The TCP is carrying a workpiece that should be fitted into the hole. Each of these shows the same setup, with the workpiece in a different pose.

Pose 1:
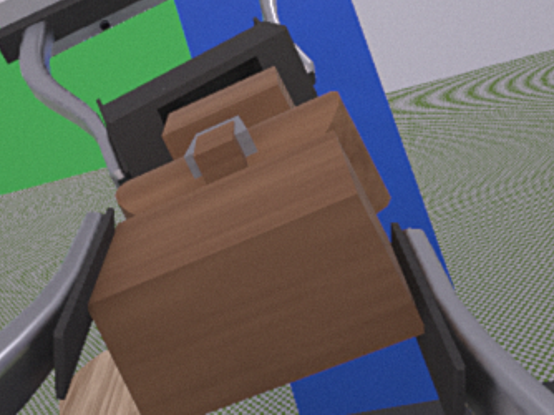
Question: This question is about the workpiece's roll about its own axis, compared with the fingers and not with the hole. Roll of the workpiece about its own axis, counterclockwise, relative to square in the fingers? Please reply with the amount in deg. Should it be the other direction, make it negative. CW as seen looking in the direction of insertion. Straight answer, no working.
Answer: 26
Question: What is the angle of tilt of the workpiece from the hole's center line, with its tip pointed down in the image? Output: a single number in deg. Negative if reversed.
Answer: -9
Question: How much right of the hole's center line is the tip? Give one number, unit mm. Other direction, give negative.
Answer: 0.1
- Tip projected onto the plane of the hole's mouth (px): (231, 126)

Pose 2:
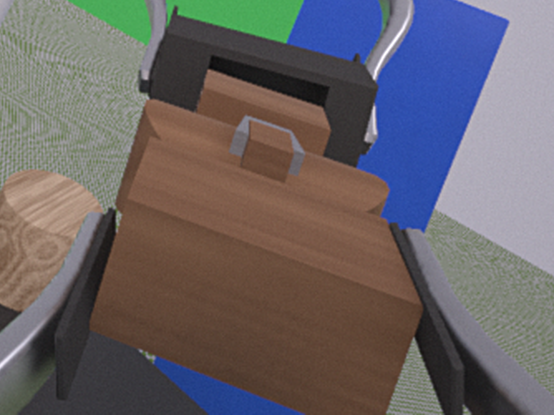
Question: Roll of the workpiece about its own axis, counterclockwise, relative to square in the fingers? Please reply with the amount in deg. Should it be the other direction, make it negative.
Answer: -18
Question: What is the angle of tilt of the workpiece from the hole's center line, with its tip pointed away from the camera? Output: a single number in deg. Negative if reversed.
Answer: 0
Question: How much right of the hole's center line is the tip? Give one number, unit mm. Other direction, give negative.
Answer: -2.4
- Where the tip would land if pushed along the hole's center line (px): (246, 129)

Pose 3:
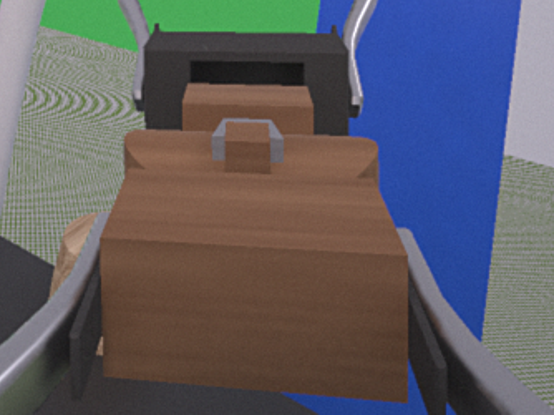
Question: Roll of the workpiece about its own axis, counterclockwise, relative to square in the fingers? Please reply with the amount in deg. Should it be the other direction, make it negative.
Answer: 0
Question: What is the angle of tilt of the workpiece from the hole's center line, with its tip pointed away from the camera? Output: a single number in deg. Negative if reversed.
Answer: 0
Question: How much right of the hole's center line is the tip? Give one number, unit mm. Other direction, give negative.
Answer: 0.0
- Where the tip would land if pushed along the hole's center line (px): (247, 117)

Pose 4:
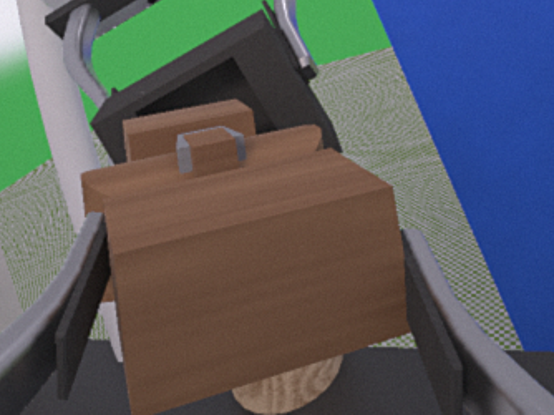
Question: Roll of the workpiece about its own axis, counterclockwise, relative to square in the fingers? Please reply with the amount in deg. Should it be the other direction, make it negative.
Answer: 8
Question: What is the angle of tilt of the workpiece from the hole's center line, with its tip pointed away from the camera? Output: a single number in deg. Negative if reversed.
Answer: 13
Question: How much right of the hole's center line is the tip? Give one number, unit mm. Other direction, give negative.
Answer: -5.7
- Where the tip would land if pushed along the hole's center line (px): (191, 145)

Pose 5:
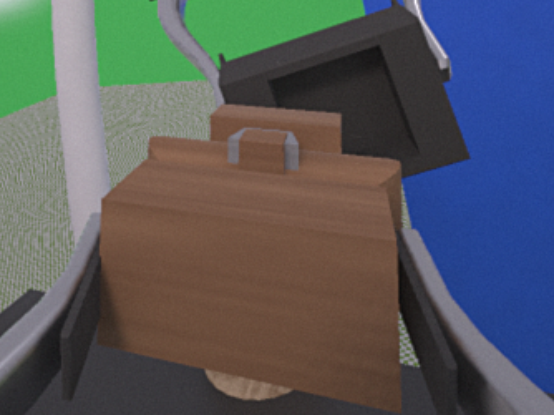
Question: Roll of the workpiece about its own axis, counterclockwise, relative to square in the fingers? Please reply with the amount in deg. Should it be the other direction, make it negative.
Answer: -1
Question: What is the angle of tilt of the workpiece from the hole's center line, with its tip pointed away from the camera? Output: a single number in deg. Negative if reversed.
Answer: 11
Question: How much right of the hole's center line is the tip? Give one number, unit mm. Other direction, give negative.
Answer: -20.3
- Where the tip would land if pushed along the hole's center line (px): (276, 142)

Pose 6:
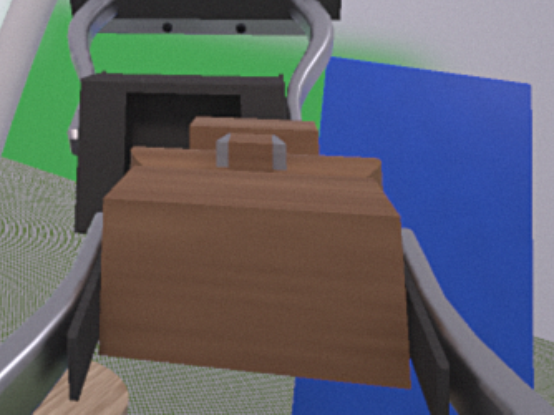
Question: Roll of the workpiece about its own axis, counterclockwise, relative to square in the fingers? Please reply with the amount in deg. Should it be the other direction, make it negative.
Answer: 0
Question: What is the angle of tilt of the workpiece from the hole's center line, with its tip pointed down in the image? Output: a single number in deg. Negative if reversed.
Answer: 0
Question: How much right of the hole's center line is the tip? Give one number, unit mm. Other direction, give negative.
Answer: 20.4
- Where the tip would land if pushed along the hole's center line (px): (254, 173)

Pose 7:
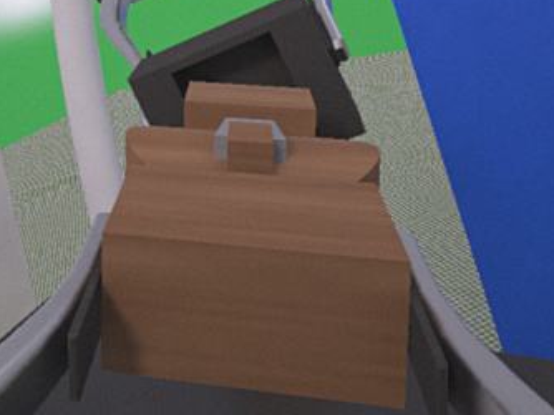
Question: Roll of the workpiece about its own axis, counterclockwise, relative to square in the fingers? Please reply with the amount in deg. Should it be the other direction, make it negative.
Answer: -2
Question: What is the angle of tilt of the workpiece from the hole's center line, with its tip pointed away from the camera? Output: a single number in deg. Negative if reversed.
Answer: 1
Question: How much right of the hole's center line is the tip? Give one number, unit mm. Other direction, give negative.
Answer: 2.3
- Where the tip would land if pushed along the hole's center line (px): (250, 110)

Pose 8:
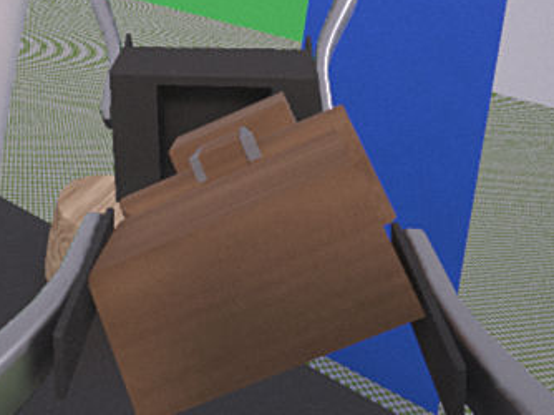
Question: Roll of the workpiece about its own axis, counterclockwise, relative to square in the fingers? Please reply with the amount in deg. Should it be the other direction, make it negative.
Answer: 24
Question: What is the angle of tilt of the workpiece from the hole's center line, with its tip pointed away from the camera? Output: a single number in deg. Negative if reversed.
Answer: 16
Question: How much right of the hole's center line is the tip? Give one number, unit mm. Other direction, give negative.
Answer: 11.1
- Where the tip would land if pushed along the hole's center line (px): (253, 144)
